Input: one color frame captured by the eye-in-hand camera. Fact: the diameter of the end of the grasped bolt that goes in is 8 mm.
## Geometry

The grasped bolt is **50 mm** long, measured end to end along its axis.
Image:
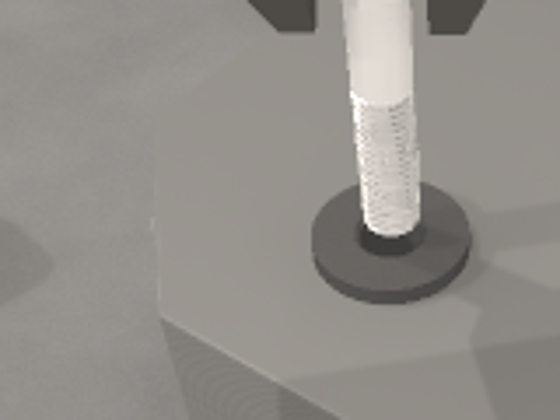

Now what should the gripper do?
Tilt the grasped bolt's back end 5° away from the viewer, pivoting on its tip. Shift the grasped bolt 0.9 mm away from the viewer. Then slide it straight in.
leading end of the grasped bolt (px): x=392, y=216
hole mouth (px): x=390, y=231
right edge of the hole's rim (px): x=421, y=230
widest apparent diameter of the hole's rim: 62 px
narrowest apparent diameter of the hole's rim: 43 px
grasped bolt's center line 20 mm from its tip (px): x=384, y=111
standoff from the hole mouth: 3.9 mm
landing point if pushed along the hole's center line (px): x=393, y=236
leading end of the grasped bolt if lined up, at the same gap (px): x=389, y=212
